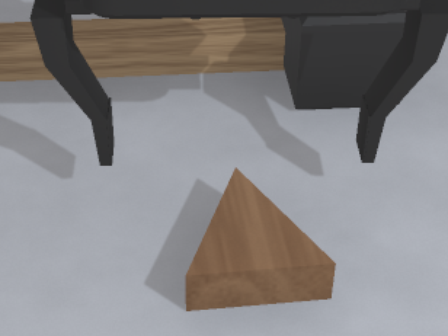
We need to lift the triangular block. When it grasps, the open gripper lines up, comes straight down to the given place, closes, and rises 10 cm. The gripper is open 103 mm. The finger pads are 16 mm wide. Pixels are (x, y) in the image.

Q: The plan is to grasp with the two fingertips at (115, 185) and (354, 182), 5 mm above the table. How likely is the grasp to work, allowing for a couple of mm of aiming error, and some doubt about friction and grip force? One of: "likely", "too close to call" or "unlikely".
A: too close to call
